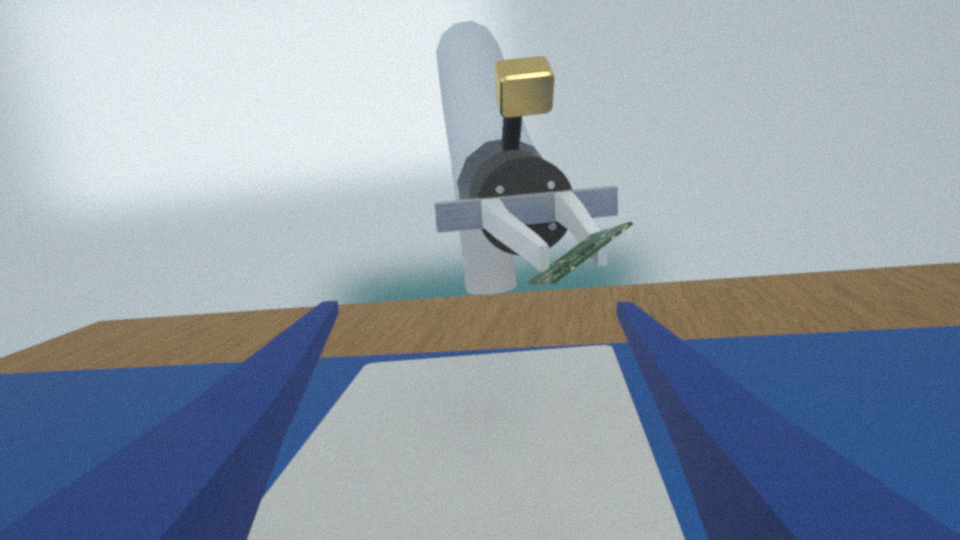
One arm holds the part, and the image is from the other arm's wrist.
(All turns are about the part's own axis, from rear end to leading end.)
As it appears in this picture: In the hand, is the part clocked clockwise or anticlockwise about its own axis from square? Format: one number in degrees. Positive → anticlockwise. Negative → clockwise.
30.7
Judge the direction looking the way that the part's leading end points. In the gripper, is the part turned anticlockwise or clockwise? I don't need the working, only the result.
Clockwise
